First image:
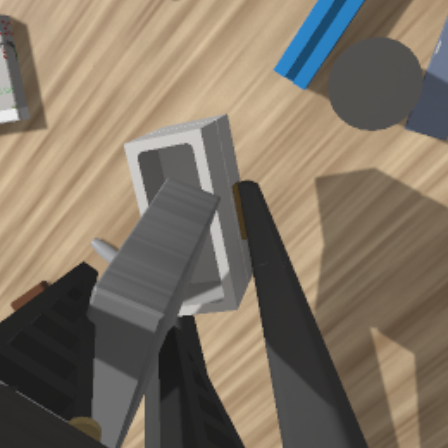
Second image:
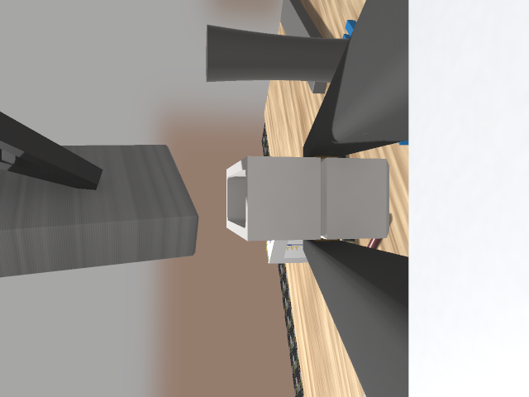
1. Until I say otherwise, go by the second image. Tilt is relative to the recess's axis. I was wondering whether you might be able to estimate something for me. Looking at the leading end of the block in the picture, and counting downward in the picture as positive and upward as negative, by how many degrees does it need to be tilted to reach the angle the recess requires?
+3.3°

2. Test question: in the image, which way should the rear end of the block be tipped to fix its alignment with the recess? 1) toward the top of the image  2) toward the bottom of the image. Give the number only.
1

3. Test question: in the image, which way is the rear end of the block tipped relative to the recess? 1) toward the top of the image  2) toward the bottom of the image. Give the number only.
2

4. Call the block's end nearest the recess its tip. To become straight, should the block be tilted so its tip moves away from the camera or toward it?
It should be tilted so its tip moves toward the camera.

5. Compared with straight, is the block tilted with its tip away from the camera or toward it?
It's tilted with its tip away from the camera.

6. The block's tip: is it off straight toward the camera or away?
Away, by 12.3°.

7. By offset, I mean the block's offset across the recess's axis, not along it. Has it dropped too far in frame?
No

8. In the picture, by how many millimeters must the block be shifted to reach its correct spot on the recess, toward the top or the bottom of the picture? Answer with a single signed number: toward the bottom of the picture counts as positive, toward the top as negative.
+1.4 mm

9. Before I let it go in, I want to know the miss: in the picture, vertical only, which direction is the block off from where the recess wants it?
Up

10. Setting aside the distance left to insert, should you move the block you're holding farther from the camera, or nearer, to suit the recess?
Farther

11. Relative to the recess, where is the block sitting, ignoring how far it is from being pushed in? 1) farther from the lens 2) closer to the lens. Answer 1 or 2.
2

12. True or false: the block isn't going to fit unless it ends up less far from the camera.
False
